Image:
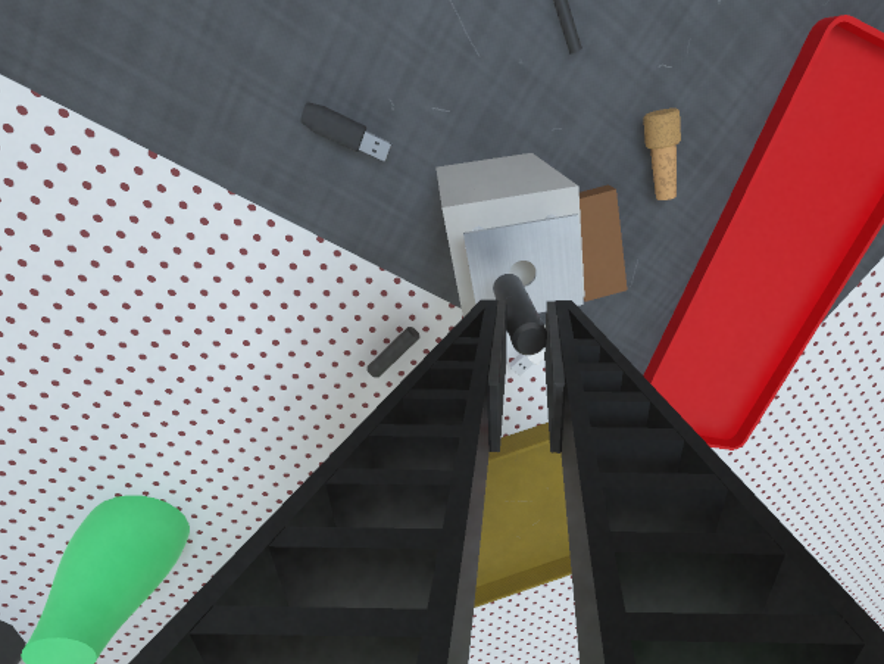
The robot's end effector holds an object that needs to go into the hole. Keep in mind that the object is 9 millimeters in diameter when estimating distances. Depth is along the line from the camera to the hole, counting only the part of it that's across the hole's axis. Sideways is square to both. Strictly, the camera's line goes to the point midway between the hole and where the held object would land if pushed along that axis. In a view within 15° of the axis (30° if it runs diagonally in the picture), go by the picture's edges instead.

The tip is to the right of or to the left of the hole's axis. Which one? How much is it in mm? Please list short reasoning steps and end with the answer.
Tip at (507, 286), hole at (522, 273)
Gap along the axis ≈ 12.7 mm
Pushed straight in, it lands at (501, 271)
Its miss has a component of 18.5 px to the left
Scale that way ≈ 3.08 px/mm
Offset = 18.5 / 3.08 = 6.0 mm
=> Left, 6.0 mm

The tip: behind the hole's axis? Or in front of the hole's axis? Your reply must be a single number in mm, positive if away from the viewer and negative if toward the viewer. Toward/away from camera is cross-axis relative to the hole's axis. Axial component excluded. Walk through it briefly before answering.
Tip at (507, 286), hole at (522, 273)
Gap along the axis ≈ 12.7 mm
Pushed straight in, it lands at (501, 271)
Its miss has a component of 11.1 px toward the viewer
Scale that way ≈ 2.86 px/mm
Offset = 11.1 / 2.86 = 3.9 mm
=> -3.9

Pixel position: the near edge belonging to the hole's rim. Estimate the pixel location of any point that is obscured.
(517, 261)

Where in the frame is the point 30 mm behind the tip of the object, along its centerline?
(527, 332)

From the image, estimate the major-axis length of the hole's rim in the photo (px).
28 px

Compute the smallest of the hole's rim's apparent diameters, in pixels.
26 px

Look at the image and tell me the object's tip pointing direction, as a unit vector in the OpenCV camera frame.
[-0.19, -0.46, 0.87]

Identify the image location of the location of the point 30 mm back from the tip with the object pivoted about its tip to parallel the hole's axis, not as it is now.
(525, 332)

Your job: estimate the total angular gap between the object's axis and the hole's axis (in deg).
1 degree
